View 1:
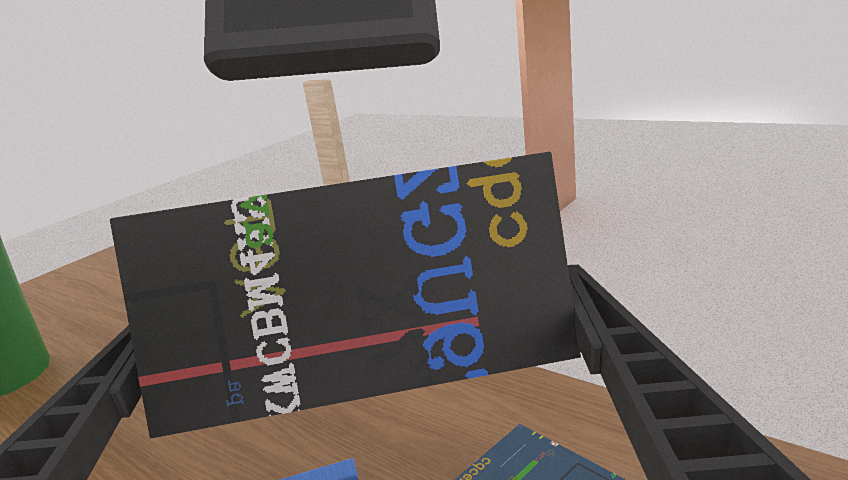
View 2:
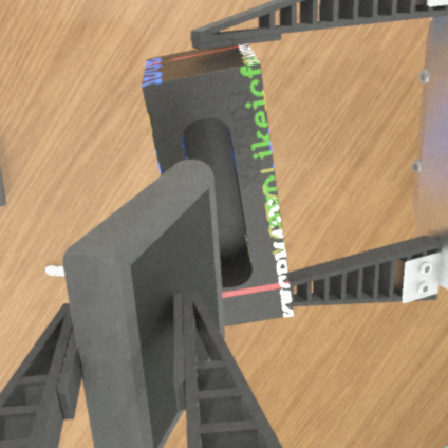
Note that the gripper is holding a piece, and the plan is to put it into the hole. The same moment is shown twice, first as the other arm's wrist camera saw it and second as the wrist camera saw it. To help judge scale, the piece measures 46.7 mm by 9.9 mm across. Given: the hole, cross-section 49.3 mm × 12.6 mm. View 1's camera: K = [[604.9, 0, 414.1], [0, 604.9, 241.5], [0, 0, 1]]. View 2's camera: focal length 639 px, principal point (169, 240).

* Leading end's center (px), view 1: (323, 62)
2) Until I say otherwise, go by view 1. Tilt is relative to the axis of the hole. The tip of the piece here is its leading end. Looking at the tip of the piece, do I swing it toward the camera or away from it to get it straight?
Away
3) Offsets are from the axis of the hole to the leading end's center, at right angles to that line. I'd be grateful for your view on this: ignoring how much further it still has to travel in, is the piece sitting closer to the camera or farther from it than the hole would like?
farther
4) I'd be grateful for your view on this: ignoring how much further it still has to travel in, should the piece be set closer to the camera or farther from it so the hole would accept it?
closer
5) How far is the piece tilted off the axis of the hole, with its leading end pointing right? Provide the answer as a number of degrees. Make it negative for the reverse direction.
-6
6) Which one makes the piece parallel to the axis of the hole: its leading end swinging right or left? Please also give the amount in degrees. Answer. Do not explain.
6° right
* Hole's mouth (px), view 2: (218, 208)
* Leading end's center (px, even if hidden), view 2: (201, 256)
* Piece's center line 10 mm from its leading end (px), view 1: (321, 19)
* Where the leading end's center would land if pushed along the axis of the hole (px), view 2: (197, 212)
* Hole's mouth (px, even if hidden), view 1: (344, 187)
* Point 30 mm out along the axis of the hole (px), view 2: (227, 260)
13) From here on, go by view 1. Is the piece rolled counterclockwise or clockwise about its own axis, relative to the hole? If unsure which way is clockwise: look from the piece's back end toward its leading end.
Clockwise
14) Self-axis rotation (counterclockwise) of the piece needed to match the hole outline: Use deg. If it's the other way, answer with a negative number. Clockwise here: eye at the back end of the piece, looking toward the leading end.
5
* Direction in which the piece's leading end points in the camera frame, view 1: [0.08, 0.95, -0.30]
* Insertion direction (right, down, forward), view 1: [0.16, 0.99, 0.05]
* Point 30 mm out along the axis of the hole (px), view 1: (318, 30)
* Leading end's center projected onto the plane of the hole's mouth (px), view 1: (344, 189)
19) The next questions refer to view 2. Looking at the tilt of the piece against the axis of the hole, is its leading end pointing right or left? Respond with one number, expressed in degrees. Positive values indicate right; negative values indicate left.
20
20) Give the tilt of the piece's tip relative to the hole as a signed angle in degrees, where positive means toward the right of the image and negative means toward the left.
+20°
